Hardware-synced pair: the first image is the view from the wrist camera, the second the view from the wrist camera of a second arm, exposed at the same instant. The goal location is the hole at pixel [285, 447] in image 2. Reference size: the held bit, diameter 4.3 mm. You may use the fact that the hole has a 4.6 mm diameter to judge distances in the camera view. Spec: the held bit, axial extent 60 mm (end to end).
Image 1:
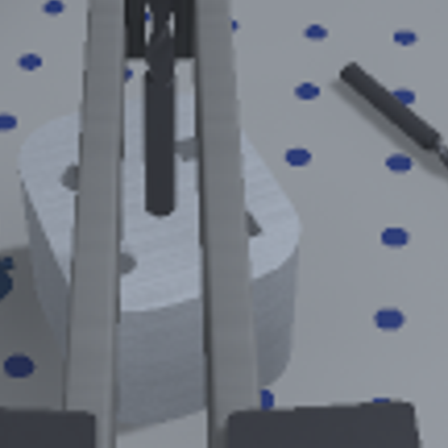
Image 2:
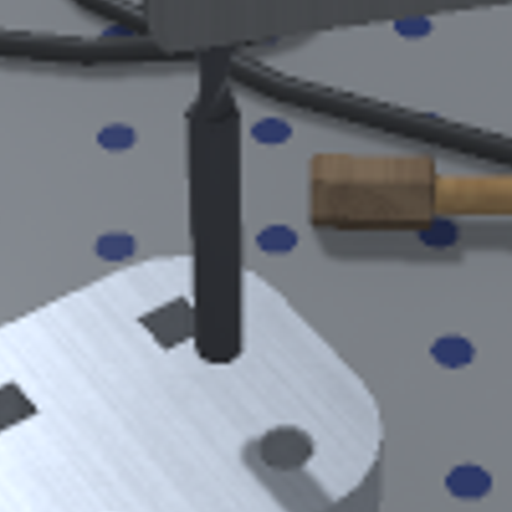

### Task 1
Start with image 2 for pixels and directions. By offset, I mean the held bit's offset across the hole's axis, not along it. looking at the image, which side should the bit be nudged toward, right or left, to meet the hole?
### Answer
right
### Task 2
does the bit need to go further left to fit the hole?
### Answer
no
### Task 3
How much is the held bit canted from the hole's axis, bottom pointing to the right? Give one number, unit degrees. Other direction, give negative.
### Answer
-1
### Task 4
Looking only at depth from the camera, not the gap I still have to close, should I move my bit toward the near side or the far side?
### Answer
Toward the near side.
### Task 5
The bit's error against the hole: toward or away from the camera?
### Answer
Away
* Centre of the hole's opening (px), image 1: [117, 262]
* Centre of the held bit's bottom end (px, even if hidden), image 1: [160, 207]
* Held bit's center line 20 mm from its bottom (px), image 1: [159, 112]
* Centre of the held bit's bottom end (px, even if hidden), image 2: [219, 350]
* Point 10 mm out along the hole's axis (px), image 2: [283, 371]
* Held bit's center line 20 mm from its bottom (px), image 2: [214, 176]
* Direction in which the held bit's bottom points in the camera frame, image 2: [-0.01, 0.64, 0.77]
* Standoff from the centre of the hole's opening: 7.4 mm
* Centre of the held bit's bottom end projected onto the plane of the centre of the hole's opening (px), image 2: [223, 405]
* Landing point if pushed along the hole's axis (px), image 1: [161, 240]
